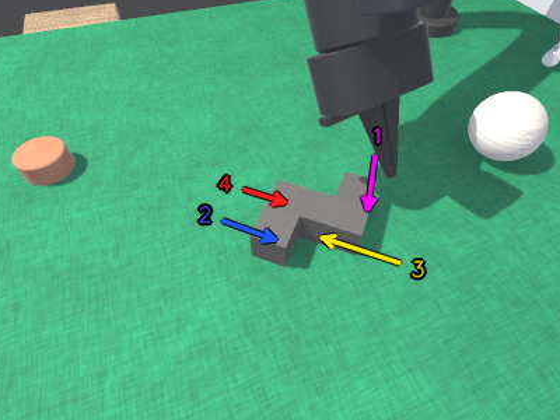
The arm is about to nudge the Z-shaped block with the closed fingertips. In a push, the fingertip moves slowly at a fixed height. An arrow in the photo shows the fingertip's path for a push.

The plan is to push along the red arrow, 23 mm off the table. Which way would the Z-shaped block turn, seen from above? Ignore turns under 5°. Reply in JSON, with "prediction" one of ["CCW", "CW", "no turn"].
{"prediction": "no turn"}
